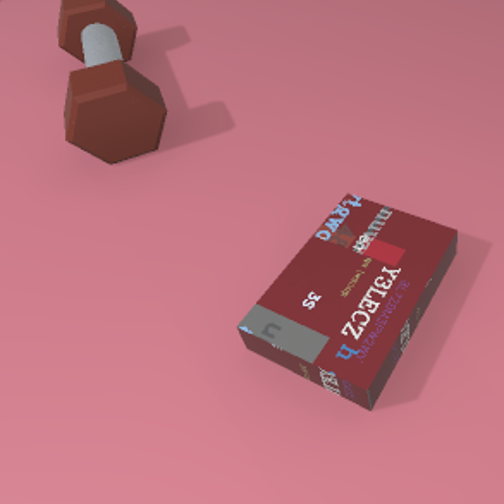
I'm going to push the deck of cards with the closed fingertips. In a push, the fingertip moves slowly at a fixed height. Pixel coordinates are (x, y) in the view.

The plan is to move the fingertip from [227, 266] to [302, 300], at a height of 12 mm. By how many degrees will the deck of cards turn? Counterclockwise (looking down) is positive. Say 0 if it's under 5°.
15
